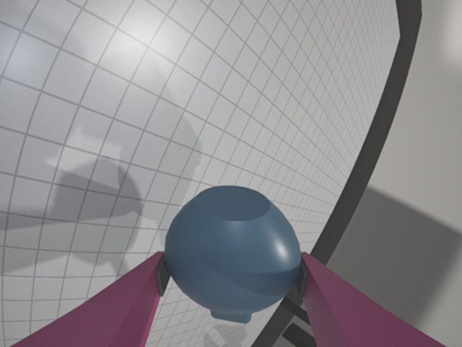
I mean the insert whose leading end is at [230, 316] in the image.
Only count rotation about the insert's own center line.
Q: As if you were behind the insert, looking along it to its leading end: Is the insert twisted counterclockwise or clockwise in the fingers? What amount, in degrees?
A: clockwise, 11 deg

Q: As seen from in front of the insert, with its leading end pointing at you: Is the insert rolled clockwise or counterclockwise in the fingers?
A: counterclockwise
